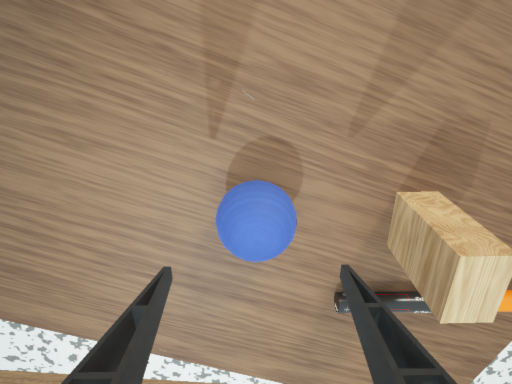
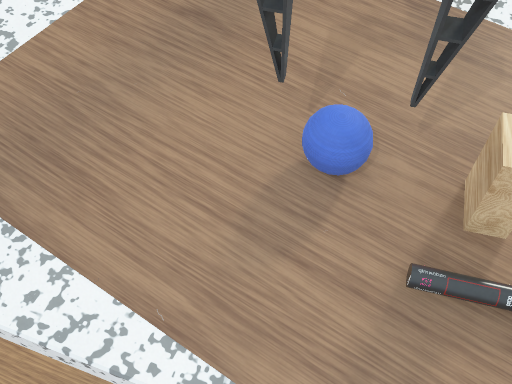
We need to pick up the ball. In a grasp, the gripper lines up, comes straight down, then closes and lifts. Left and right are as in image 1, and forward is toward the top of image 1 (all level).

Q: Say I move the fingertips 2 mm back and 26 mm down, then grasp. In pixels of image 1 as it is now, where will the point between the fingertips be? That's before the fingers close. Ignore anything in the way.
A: (255, 244)

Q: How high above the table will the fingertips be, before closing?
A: 49 mm

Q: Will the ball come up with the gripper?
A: No.

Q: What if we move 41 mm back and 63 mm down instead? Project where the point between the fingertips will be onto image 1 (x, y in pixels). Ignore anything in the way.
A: (255, 260)

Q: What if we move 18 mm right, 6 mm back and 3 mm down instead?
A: (291, 277)

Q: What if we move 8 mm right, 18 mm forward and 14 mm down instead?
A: (272, 225)

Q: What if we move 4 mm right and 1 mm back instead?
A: (264, 272)

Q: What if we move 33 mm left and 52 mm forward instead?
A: (177, 171)

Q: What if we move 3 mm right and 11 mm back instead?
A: (262, 288)

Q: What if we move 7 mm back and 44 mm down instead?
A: (255, 235)

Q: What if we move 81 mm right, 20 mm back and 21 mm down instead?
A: (397, 276)
